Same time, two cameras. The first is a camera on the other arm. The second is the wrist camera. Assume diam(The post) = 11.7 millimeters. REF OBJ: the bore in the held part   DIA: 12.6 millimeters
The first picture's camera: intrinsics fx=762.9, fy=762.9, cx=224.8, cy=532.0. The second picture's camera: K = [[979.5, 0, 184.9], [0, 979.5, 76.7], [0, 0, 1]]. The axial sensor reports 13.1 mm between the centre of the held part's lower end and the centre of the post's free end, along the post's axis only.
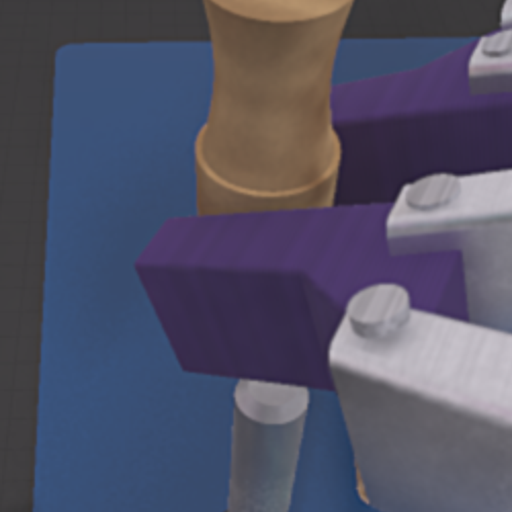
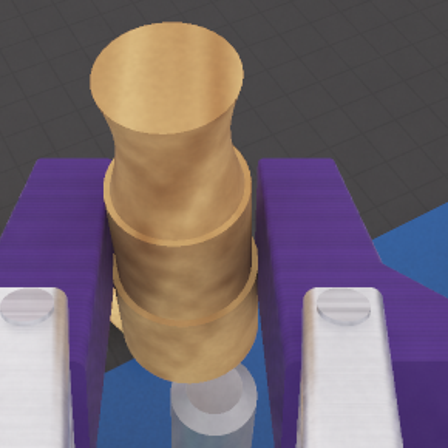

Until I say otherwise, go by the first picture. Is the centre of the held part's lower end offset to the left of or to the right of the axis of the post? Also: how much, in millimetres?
left, 3.2 mm

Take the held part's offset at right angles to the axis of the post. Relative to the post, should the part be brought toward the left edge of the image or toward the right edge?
It should be brought toward the right edge.

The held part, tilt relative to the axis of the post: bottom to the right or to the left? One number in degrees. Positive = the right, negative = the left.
0.8

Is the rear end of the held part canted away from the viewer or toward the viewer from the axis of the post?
toward

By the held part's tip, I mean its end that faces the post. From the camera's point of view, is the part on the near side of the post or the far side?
The near side.

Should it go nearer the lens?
No
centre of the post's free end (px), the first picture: [272, 386]
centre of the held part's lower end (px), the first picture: [256, 333]
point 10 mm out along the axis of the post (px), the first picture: [278, 339]
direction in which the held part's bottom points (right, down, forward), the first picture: [-0.01, 0.47, 0.88]
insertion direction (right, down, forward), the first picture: [-0.03, 0.51, 0.86]
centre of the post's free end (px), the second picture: [214, 386]
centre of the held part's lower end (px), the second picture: [190, 320]
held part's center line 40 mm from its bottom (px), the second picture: [169, 109]
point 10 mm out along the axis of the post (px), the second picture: [215, 350]
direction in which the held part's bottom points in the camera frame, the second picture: [0.05, 0.68, 0.73]
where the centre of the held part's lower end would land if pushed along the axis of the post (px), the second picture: [190, 370]
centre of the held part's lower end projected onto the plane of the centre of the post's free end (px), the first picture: [250, 396]

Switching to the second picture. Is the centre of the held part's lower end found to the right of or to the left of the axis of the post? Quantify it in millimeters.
left, 3.3 mm

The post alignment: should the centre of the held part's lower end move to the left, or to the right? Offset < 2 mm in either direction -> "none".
right
